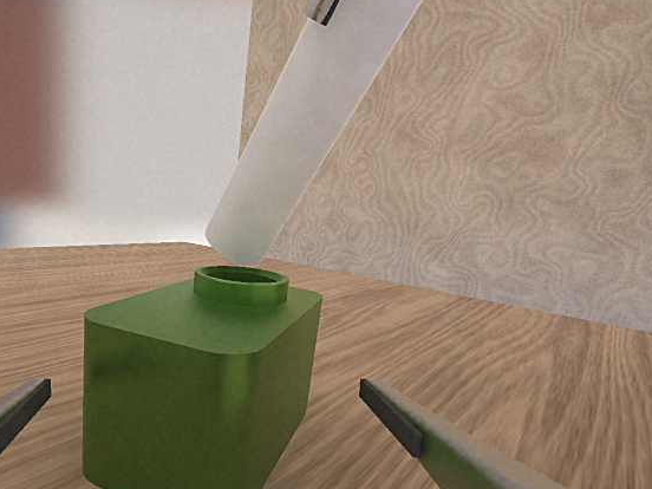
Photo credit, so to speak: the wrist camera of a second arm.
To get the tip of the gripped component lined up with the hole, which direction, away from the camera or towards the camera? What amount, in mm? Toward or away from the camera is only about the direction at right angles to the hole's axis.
Hard to tell from this view: probably between 26.0 mm towards and 16.0 mm towards. A closer look or another angle would help.
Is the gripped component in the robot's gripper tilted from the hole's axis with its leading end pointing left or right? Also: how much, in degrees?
21° left
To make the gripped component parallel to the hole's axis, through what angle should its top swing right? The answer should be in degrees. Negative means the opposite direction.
-21
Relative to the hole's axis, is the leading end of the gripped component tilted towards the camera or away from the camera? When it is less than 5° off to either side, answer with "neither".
Away
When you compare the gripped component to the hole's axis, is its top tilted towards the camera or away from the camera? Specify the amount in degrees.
24° towards
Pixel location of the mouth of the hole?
(241,273)
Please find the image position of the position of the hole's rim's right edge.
(278,277)
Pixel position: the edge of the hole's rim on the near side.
(241,280)
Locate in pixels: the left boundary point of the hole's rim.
(205,270)
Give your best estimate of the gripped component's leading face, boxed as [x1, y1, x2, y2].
[205, 223, 263, 265]
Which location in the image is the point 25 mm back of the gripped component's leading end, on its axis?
(263,191)
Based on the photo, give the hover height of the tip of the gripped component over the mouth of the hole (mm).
8.4
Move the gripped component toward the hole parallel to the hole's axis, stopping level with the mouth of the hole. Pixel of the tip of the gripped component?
(232,264)
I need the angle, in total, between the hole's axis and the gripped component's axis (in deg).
32
